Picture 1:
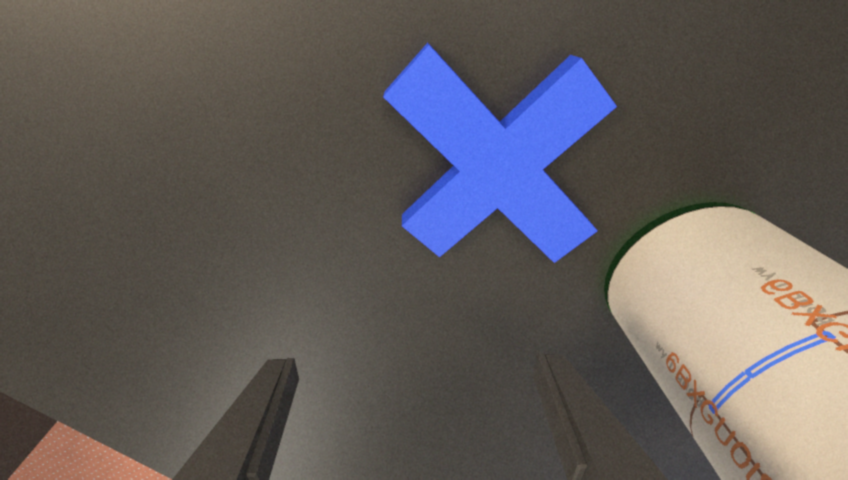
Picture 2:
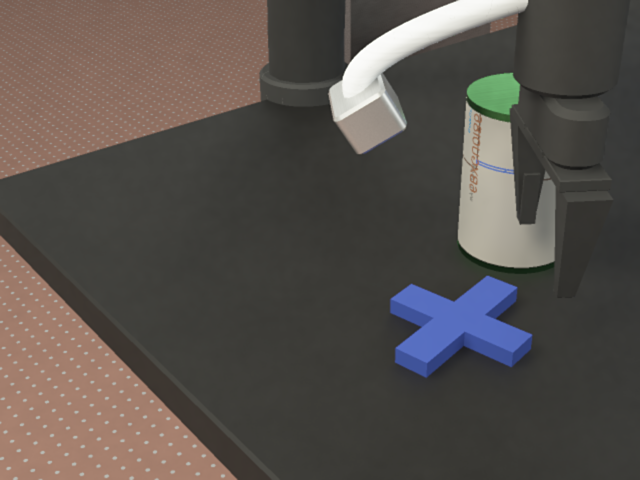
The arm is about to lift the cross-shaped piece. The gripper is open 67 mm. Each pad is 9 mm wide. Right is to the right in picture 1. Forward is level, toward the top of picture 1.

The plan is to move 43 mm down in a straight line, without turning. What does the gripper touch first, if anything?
Nothing
